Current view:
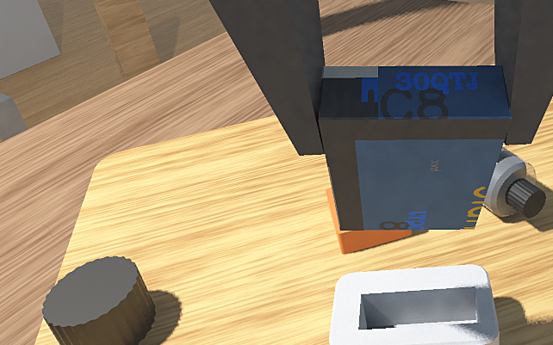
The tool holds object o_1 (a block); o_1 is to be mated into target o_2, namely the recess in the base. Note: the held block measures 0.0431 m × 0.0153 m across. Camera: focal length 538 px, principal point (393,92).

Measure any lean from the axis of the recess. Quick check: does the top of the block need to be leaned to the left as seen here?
Yes.

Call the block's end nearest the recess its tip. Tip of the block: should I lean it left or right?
Right.

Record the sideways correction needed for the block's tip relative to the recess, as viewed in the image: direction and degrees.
Right, 4°

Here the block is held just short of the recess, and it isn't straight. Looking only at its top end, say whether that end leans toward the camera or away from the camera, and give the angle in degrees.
Toward the camera, 26°

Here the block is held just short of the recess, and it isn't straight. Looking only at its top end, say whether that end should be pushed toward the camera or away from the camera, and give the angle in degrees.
Away from the camera, 26°

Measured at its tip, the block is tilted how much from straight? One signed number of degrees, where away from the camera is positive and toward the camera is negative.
+26°
